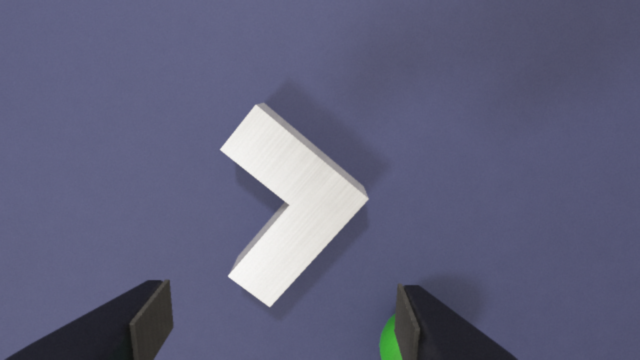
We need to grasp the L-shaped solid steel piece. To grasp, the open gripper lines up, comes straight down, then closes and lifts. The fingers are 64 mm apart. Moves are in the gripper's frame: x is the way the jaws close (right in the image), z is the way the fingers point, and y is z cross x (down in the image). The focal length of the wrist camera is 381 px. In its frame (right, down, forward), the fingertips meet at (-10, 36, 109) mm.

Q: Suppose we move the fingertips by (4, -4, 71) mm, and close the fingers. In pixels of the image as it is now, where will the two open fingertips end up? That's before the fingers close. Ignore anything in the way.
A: (237, 211) and (375, 214)

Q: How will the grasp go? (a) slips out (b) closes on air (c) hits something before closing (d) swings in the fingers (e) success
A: b

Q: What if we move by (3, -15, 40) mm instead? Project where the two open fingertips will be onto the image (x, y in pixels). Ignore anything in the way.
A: (218, 208) and (387, 211)

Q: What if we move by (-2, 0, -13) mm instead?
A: (144, 330) and (396, 335)
